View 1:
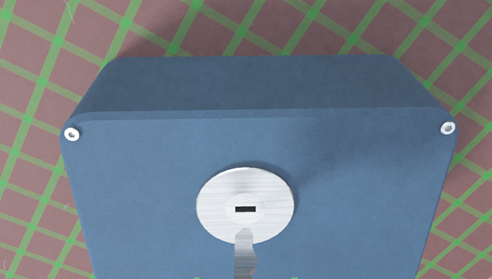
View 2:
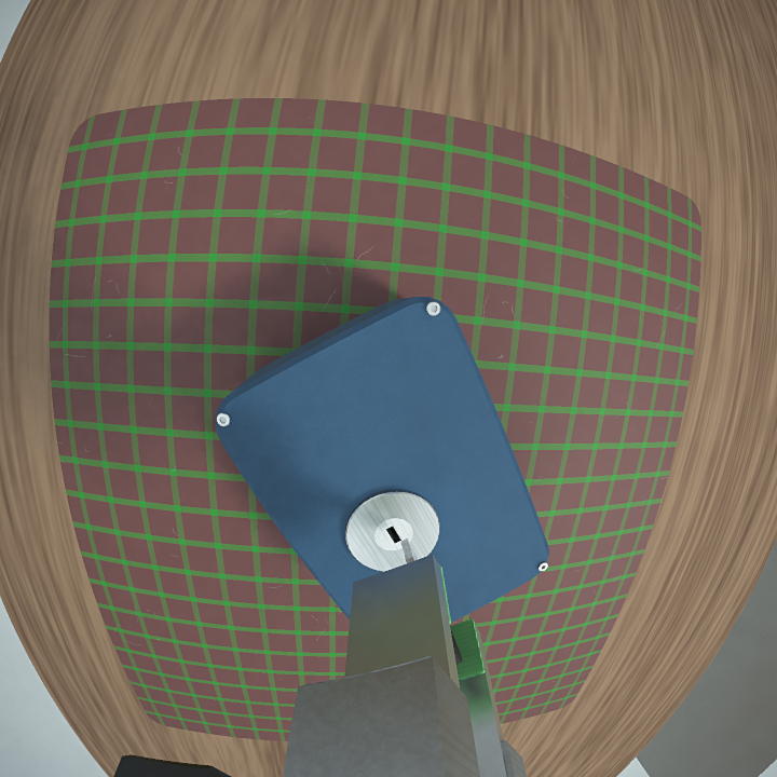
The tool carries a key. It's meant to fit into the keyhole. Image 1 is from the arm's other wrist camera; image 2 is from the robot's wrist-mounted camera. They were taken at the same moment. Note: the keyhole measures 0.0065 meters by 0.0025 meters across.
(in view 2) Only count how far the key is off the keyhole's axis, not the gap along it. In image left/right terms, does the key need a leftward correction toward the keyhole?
Yes
